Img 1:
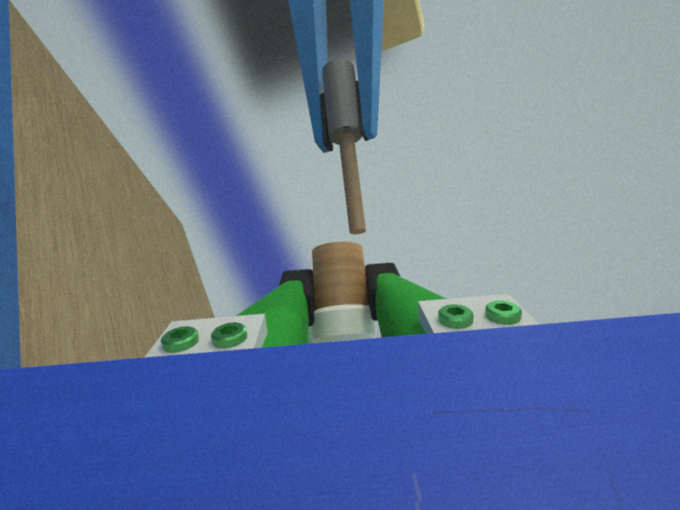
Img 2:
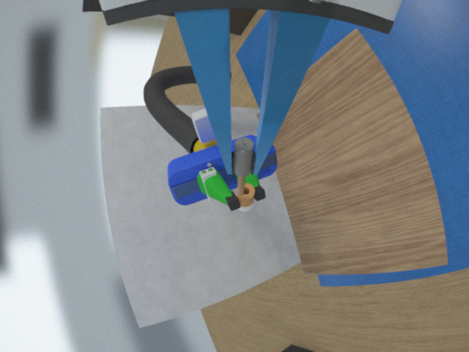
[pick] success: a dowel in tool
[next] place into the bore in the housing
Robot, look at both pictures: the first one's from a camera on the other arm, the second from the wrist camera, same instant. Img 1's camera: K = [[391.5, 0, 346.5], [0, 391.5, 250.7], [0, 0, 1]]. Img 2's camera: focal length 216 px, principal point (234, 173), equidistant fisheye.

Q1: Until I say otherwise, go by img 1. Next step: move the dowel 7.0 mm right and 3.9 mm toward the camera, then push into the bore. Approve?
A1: No. That move goes the wrong way. Swing the dowel's tail end 3° away from the camera, pivoting on its tip. Move the dowel 7.0 mm left and 3.9 mm toward the camera. Then slide it straight in.
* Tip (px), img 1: (357, 231)
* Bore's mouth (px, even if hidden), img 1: (337, 250)
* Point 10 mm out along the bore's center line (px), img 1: (335, 220)
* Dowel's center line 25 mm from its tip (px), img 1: (349, 163)
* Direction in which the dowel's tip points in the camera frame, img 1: [0.11, 0.96, -0.26]
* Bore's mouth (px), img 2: (245, 190)
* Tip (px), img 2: (240, 193)
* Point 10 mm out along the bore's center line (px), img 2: (246, 185)
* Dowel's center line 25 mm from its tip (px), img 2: (241, 178)
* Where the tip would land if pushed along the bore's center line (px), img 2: (240, 197)
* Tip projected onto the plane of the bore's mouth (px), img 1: (359, 252)

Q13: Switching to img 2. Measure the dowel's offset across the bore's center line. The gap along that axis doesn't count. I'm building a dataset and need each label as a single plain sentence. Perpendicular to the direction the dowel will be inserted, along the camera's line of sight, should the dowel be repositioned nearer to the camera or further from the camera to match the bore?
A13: It should be repositioned further from the camera.

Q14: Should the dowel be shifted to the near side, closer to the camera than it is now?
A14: No

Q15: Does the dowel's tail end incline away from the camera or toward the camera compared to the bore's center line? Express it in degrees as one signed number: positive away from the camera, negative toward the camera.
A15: 3
